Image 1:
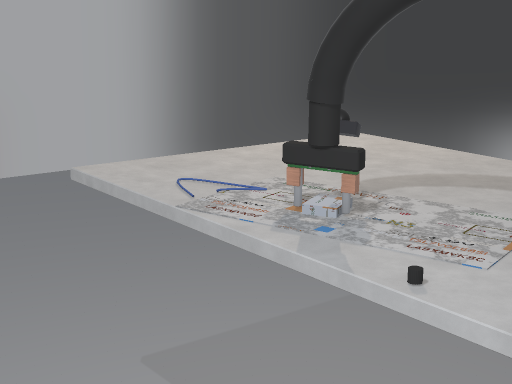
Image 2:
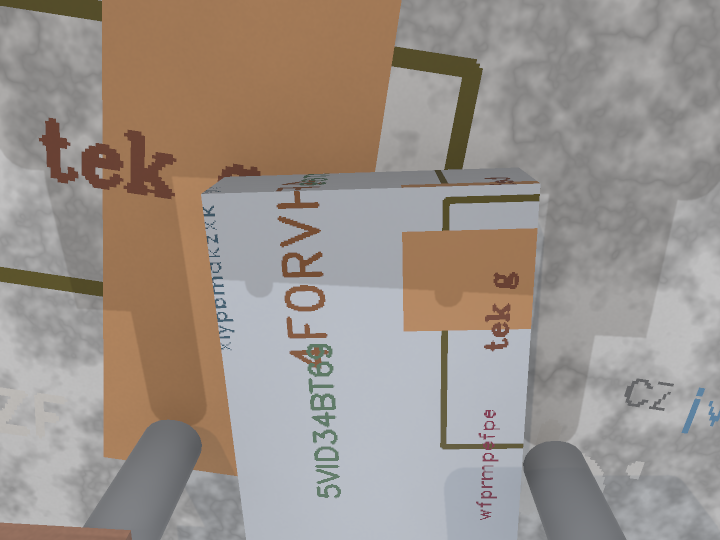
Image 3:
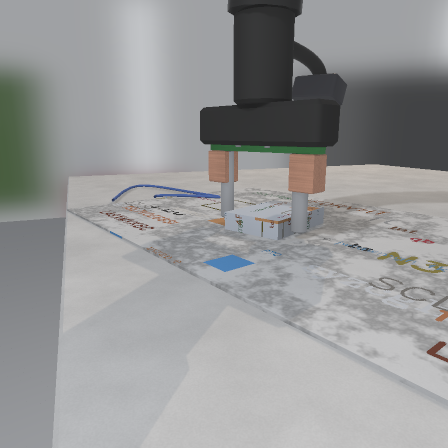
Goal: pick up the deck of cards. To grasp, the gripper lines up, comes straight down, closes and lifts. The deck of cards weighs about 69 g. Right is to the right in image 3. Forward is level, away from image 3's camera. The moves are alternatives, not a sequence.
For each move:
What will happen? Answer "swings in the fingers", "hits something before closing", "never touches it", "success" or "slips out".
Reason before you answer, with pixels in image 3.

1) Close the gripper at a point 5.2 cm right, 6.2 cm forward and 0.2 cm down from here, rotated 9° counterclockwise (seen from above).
Open fingertips: (272, 208) and (333, 215)
Their height above the table: 0.4 cm
Way in: clear.
Between the pads: nothing. They close 0.9 cm to the side of it.
Answer: never touches it

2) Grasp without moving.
Open fingertips: (232, 217) and (291, 230)
Their height above the table: 0.6 cm
Way in: clear.
The fingers overlap it by 1.1 cm from their tips.
Width at the pads: 5.9 cm
Once gripped, the pads press on it head-on.
Weight: about 69 g
Center of mass: (275, 217), 2.2 cm horizontally from the middle of where it's gripped
The pads can hold that.
Answer: success
